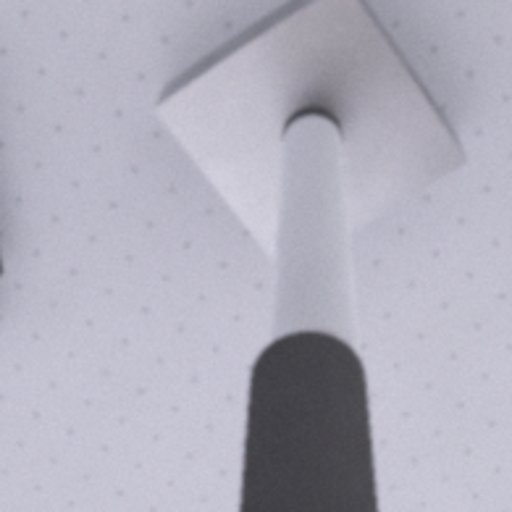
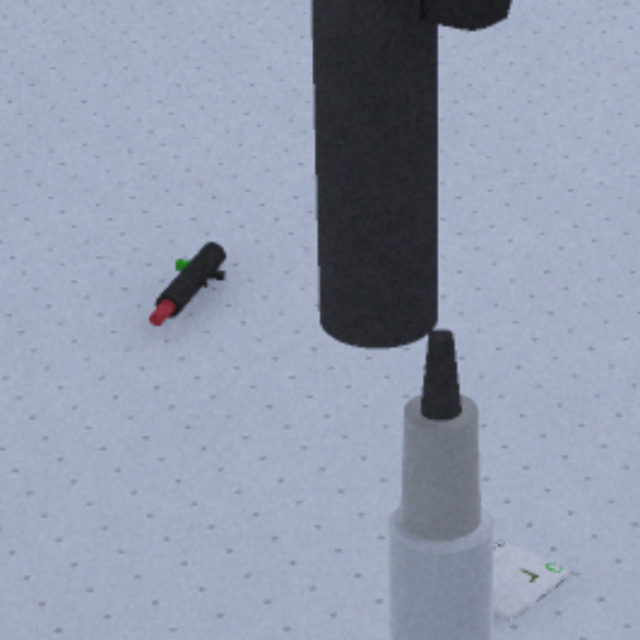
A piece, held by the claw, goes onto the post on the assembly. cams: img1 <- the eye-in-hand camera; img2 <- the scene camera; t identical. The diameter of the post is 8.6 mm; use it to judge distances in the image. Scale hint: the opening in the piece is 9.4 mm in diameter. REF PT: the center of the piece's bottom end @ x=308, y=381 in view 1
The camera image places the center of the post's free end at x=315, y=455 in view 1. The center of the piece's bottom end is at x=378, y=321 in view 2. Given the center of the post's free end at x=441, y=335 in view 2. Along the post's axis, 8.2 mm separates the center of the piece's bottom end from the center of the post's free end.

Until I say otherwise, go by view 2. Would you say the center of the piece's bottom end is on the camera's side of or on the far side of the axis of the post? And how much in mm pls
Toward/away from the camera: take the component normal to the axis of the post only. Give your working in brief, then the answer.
View 2: leading end at x=378, y=321, post at x=441, y=335
View 1: leading end at x=308, y=381, post at x=315, y=455
Let g be the gap along the axis, d the offset away from view 2's camera, and s the offset to the right in view 2
s ≈ -6.1 mm
In view 2 it looks 1.3 mm out along the axis: 0.87 g + 0.49 d + 0.01 s = 1.3
In view 1 it looks -0.6 mm across the axis (right is positive): 0.5 d - 0.87 s = -0.6
Solving: g = 8.2 mm, d = -11.8 mm
=> camera's side, 11.8 mm
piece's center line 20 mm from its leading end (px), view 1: x=308, y=492
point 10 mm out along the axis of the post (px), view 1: x=316, y=505
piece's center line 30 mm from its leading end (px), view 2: x=375, y=28
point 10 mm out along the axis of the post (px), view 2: x=441, y=247
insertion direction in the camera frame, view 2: [-0.01, 0.90, 0.44]
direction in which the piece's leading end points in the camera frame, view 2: [-0.01, 0.90, 0.44]
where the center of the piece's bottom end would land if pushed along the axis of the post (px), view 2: x=379, y=395
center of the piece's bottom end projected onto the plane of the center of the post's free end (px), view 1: x=307, y=345

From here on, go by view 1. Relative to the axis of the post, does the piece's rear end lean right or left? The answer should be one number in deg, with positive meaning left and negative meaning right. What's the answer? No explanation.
0

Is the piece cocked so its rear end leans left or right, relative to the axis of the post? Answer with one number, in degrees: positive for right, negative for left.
0
